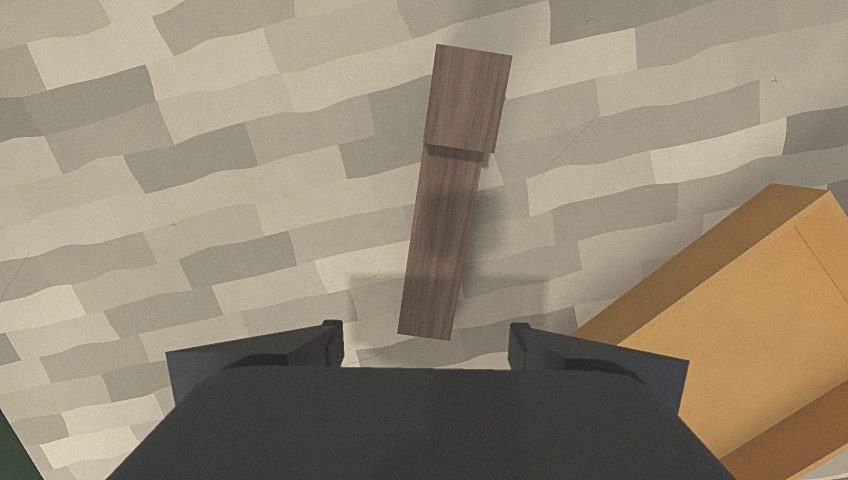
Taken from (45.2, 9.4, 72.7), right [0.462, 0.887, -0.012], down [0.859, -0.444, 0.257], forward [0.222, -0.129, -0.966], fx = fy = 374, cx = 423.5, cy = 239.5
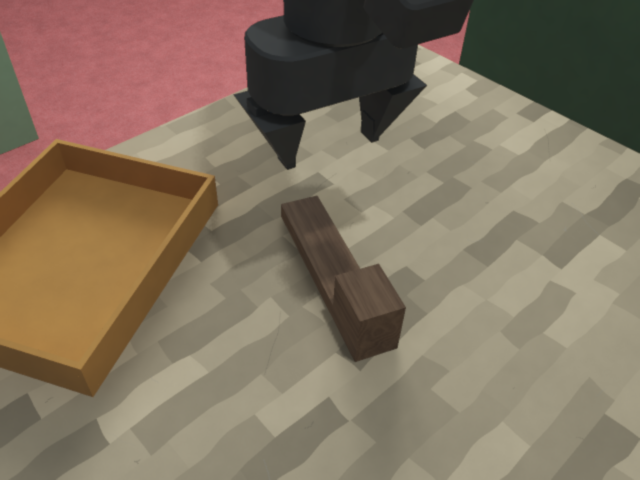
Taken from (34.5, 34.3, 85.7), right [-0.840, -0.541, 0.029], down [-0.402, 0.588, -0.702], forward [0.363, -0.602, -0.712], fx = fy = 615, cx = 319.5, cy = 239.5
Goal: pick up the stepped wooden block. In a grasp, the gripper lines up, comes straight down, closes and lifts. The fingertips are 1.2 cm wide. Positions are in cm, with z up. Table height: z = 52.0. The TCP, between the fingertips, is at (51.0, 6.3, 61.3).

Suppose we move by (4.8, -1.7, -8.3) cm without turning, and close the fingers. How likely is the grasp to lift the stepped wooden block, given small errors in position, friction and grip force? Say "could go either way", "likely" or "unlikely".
could go either way
